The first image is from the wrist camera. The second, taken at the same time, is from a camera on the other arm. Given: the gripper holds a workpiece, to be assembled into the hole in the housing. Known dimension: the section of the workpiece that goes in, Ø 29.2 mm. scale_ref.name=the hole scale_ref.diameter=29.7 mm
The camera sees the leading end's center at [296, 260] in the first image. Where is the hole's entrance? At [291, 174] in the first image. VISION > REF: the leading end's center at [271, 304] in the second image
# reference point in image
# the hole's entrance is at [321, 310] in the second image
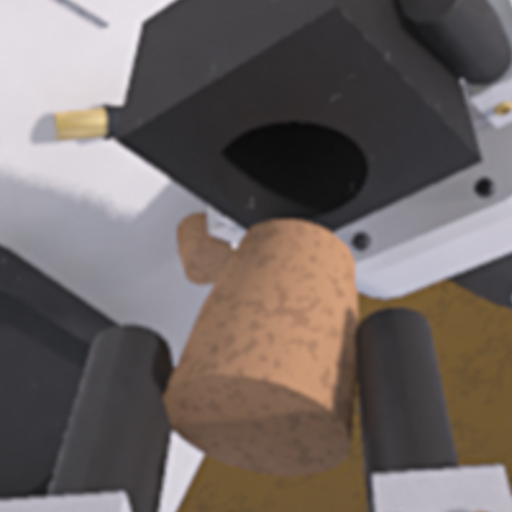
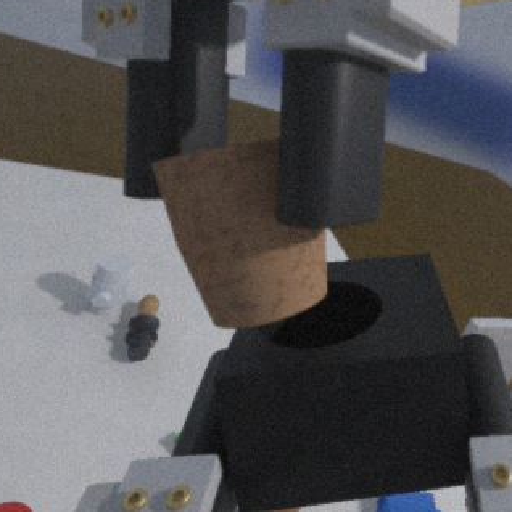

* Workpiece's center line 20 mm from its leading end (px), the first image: [273, 353]
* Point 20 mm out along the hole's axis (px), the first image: [293, 265]
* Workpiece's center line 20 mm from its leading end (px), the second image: [251, 211]
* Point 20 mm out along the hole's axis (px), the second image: [312, 233]
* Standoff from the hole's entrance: 9.6 mm
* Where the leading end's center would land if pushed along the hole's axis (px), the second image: [277, 343]
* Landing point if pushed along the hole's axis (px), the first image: [295, 219]

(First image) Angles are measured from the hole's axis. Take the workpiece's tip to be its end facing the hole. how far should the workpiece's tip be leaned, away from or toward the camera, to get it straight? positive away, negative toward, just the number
-4.3°

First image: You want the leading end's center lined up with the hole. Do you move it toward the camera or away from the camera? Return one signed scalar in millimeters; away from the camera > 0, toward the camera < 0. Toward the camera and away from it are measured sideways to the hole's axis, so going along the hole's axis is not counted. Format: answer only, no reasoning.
-14.4

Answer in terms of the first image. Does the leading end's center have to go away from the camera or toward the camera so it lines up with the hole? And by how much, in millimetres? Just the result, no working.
Toward, 14.4 mm

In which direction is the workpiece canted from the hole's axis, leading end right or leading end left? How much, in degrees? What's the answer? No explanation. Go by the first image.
Right, 12.5°

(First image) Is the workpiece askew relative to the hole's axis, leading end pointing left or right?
Right

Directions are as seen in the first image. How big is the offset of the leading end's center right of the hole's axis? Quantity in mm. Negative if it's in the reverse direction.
0.6

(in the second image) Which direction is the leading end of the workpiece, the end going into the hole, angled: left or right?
right

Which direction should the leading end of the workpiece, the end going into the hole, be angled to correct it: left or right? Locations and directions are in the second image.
left

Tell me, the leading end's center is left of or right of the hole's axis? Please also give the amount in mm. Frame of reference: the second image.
Left, 10.3 mm

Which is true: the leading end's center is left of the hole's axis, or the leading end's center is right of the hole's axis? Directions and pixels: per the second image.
Left

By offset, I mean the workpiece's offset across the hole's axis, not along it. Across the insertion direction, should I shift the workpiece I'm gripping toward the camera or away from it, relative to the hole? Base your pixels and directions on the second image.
I should shift it away from the camera.

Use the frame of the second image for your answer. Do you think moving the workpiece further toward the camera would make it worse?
Yes
